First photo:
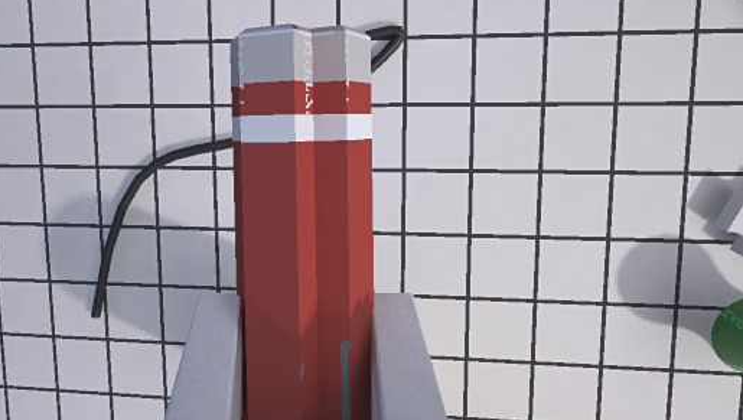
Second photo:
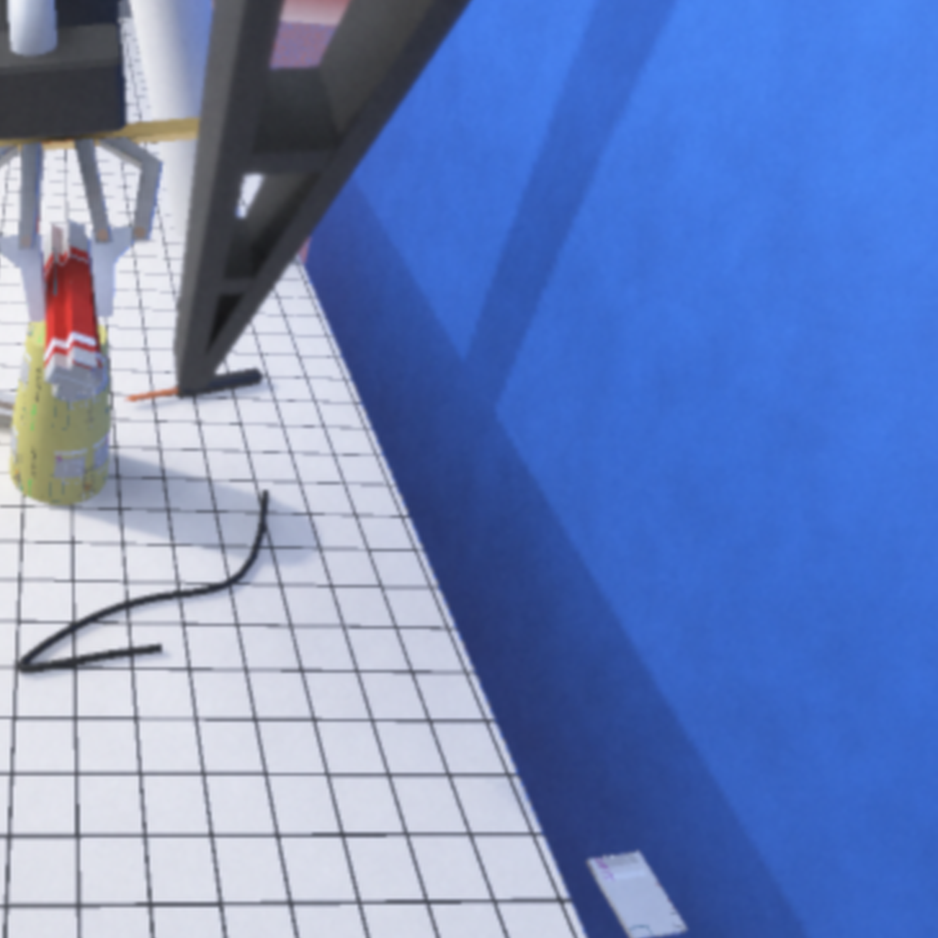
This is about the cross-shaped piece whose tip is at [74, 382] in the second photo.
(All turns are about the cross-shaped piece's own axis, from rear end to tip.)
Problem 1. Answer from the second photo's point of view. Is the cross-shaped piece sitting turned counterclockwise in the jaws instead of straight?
No
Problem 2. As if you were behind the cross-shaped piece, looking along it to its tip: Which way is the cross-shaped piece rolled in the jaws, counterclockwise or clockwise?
Counterclockwise
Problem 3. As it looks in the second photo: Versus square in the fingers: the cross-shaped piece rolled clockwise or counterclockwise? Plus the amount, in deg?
Clockwise, 28.8°
